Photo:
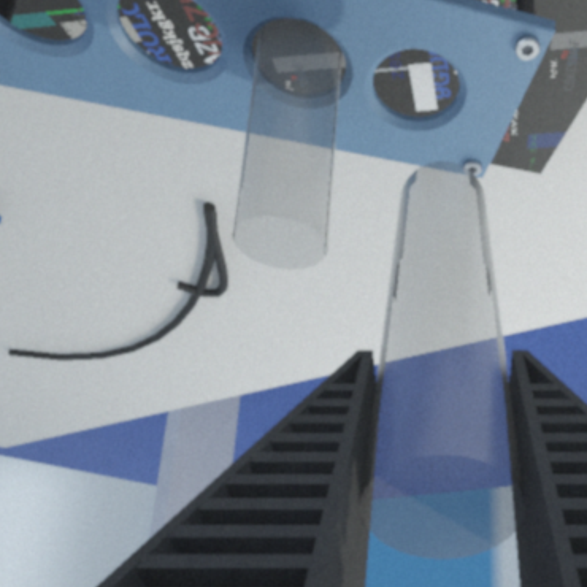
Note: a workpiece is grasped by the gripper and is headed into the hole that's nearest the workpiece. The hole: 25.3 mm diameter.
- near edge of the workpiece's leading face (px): x=444, y=164
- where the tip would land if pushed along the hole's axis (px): x=443, y=86
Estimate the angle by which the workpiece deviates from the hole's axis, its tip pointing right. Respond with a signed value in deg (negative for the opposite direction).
+1
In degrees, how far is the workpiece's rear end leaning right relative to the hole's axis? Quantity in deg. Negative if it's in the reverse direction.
-1
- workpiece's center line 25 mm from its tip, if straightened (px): x=442, y=287
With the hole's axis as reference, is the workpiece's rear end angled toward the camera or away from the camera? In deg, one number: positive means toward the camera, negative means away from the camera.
+30
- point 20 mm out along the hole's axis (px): x=414, y=149
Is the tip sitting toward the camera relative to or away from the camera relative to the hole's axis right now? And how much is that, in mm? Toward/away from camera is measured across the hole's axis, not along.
2.3 mm toward
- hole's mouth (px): x=416, y=92
